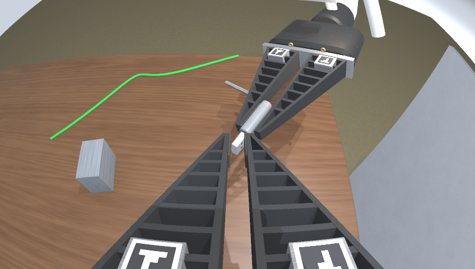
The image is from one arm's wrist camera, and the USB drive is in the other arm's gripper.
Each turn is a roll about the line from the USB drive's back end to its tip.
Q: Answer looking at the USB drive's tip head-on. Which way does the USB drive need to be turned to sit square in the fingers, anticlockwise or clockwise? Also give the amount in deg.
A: Anticlockwise, 17°

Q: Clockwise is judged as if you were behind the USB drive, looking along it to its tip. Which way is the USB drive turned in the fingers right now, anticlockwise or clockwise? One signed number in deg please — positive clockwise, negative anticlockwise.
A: -17

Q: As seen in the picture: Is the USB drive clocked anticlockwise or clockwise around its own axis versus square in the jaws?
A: Clockwise

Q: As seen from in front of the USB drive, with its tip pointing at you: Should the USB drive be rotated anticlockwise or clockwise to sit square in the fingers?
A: Anticlockwise
